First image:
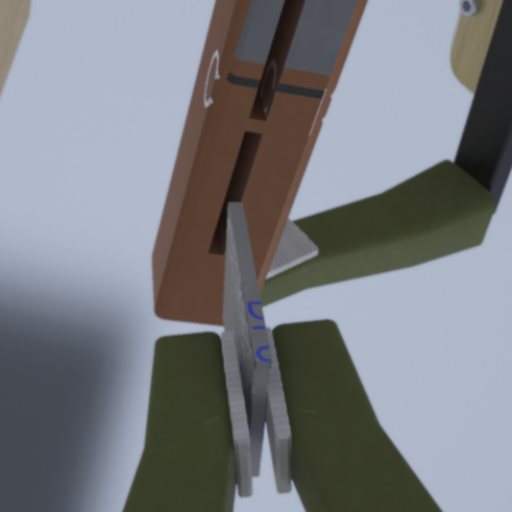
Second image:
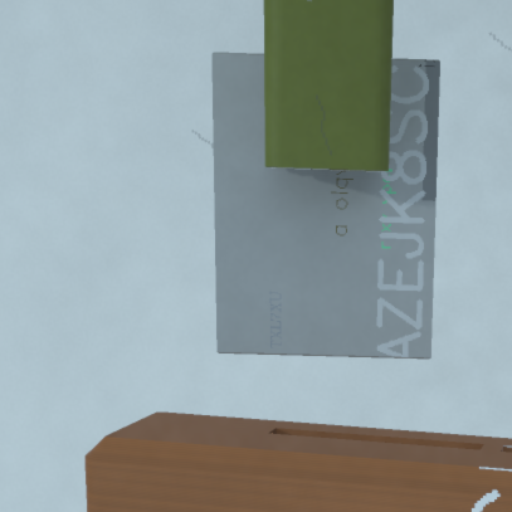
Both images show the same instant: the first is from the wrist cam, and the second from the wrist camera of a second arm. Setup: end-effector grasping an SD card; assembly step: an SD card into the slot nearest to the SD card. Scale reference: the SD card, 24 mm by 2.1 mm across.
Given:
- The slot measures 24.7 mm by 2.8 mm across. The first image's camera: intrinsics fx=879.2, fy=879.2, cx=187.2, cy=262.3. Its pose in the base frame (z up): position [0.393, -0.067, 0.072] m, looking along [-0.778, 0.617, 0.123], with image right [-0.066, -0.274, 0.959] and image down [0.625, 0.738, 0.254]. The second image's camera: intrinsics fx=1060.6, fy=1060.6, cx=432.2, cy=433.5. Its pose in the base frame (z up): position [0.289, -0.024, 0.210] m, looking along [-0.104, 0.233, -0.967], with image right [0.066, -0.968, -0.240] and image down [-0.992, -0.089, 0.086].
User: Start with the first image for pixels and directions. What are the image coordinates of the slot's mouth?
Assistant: [233, 196]
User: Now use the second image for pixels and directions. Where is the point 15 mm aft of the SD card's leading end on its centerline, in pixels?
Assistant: [326, 220]
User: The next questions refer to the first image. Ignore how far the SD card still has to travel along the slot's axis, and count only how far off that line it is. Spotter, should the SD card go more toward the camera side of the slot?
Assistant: Yes
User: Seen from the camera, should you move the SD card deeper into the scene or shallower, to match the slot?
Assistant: Shallower
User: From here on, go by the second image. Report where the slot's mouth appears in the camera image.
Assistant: [375, 438]
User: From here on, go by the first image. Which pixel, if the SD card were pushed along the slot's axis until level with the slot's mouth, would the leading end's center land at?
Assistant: [226, 225]
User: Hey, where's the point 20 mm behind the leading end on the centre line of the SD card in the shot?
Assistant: [246, 355]
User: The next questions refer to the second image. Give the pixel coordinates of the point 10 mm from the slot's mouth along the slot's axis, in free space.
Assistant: [377, 352]
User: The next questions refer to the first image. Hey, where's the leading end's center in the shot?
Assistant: [231, 262]
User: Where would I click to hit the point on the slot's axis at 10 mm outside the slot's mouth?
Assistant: [240, 235]
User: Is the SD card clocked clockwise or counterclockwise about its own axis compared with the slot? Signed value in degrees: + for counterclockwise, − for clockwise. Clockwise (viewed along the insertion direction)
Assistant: 11.9
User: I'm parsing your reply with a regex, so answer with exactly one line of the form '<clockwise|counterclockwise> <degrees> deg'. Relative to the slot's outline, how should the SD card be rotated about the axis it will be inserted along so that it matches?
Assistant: clockwise 11.9 deg
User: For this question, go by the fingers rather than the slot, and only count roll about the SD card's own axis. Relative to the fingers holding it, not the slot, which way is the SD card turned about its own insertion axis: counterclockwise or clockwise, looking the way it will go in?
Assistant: Clockwise
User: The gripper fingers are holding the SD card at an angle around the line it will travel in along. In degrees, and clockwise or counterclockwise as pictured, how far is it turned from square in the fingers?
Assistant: 5.3 degrees, clockwise
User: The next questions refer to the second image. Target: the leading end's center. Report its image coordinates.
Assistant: [325, 355]
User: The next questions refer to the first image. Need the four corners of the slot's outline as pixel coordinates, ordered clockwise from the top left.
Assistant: [244, 130], [262, 133], [223, 255], [207, 253]
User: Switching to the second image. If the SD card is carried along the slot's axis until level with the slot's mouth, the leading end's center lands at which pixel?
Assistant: [324, 435]
